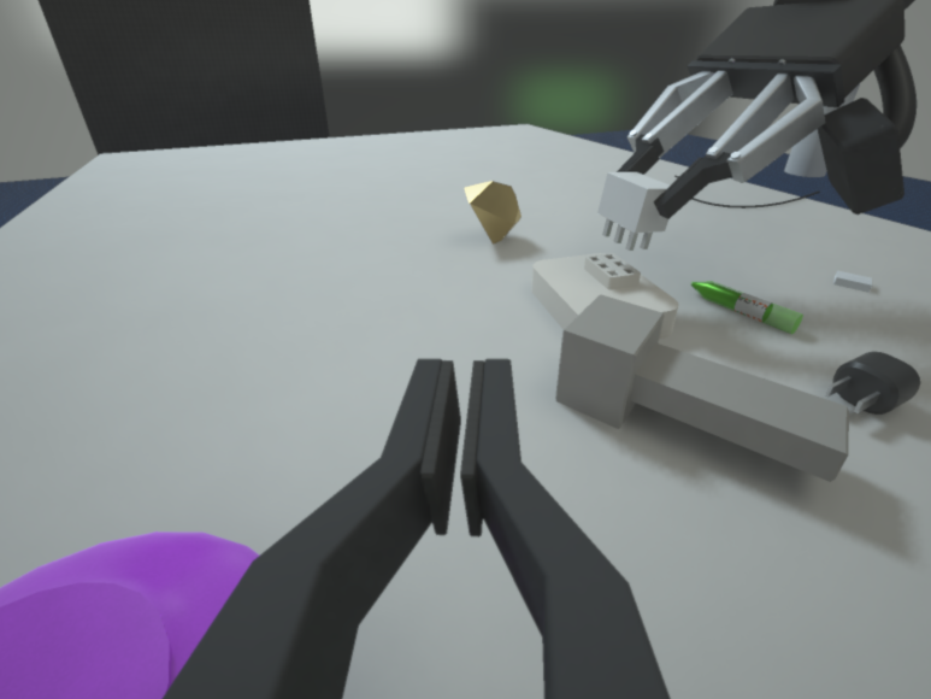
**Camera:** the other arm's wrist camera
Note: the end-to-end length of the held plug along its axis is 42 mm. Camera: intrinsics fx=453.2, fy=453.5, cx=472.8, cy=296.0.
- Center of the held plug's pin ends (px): (624, 242)
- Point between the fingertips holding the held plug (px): (634, 200)
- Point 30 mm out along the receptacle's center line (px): (618, 222)
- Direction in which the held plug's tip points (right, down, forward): [-0.11, 0.87, 0.47]
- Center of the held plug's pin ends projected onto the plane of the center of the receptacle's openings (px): (620, 263)

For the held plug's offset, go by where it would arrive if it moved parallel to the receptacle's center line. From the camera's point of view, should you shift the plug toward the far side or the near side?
The near side

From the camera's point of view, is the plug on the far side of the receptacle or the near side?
The far side

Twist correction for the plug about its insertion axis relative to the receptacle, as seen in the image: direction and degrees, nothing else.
clockwise 8°

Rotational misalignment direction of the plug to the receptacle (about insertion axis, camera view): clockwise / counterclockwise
counterclockwise

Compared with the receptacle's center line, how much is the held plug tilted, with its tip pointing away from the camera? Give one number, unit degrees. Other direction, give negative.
-2
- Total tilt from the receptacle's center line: 6°
